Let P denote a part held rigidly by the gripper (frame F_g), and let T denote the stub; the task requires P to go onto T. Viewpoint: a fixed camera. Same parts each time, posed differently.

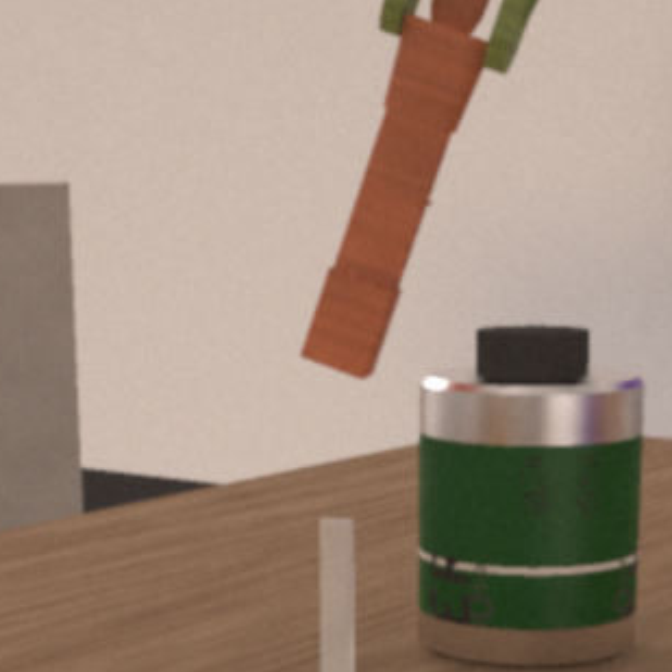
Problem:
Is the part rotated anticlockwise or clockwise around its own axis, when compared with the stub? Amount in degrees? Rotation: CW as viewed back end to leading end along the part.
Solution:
3 degrees clockwise

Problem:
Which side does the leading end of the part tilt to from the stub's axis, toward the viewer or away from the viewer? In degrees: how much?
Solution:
4 degrees away

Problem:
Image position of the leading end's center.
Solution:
x=336, y=365

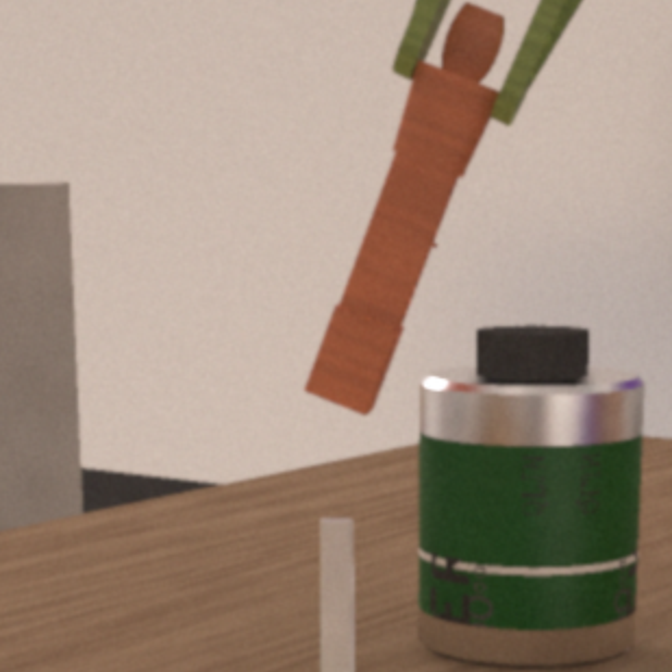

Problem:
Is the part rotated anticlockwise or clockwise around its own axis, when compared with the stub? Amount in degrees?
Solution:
0 degrees

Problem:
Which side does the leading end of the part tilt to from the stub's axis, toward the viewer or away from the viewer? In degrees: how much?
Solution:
3 degrees away

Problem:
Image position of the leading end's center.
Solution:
x=338, y=400

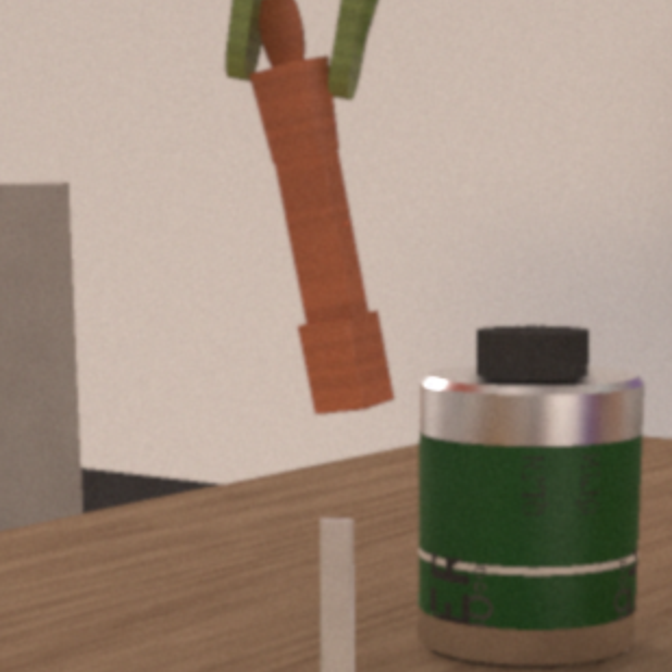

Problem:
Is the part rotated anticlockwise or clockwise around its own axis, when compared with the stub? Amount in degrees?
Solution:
31 degrees clockwise

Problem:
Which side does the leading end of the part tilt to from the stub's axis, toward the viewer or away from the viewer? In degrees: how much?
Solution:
1 degree toward

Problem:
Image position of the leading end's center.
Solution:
x=354, y=407

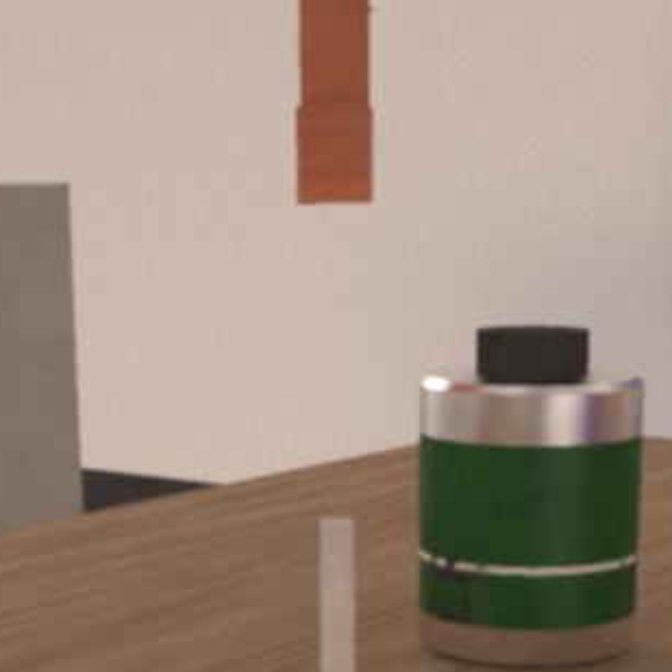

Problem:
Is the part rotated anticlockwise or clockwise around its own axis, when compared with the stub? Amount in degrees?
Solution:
0 degrees

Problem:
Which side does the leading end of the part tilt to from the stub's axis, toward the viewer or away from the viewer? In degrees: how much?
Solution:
0 degrees

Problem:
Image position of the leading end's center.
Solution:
x=335, y=203
